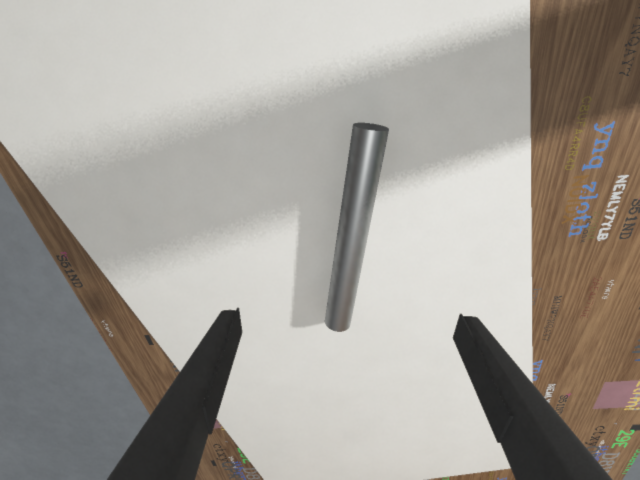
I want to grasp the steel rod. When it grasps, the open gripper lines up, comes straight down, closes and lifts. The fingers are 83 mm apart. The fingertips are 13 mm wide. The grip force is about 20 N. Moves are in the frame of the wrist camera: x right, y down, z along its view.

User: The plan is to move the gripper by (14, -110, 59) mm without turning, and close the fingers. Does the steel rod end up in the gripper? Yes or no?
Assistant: No
